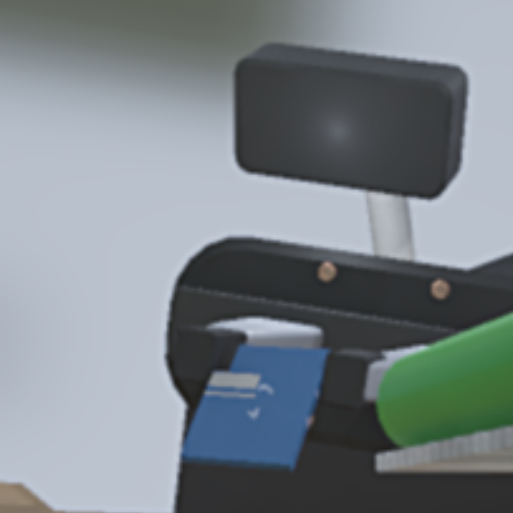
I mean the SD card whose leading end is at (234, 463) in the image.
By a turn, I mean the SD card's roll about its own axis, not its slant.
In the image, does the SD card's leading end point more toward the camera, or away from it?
Toward
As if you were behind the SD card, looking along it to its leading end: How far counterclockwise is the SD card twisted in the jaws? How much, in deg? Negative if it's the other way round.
-8.8
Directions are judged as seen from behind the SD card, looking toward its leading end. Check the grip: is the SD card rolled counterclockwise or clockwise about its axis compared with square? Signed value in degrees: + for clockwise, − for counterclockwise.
+8.8
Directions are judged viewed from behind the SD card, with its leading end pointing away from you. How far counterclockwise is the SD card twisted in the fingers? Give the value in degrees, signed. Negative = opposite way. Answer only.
-8.8
